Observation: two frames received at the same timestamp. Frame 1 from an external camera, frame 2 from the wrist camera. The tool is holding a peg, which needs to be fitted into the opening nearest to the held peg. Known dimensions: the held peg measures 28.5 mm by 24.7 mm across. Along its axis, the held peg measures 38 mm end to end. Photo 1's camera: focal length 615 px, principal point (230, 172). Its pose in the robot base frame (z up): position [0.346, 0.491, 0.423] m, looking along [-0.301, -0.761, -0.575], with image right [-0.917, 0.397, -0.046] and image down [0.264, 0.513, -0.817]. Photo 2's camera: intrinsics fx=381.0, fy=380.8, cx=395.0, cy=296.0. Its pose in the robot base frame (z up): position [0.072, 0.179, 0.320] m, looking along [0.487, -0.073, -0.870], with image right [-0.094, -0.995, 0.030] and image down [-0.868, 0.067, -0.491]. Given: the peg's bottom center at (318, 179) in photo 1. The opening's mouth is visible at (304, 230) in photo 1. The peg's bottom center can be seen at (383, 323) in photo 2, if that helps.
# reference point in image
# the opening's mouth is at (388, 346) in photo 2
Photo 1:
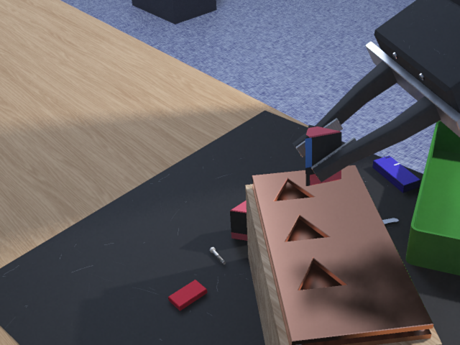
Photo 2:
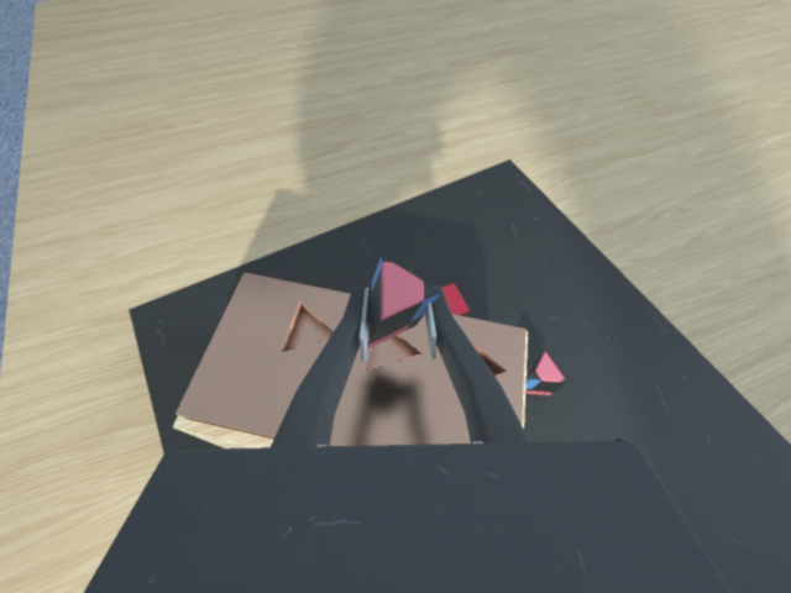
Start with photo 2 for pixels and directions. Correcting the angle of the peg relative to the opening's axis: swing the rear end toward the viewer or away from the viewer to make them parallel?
away
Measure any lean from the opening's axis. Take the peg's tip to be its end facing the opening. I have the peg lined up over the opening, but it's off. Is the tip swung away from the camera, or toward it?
Away from the camera.
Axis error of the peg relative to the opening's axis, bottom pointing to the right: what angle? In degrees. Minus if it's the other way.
-11
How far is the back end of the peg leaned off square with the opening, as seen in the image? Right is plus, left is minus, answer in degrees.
11°
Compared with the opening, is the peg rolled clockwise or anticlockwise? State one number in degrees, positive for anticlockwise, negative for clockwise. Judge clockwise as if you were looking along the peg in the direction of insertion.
13
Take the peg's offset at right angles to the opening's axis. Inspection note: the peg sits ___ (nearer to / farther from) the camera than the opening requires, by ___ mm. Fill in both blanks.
Nearer to, 8.6 mm
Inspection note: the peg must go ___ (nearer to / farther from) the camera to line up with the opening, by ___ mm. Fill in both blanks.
Farther from, 8.6 mm
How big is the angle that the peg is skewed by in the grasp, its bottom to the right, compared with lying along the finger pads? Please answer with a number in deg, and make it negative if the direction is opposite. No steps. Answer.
-14
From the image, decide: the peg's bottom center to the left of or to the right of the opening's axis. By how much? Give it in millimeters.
3.3 mm left
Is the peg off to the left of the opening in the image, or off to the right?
It's off to the left.
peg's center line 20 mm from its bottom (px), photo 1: (318, 154)
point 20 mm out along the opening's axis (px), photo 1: (305, 210)
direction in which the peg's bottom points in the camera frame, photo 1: [0.06, 0.92, 0.40]
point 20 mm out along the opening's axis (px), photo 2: (389, 333)
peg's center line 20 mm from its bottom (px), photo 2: (392, 306)
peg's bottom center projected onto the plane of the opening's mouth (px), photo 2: (382, 359)
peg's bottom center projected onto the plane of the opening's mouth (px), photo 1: (316, 230)
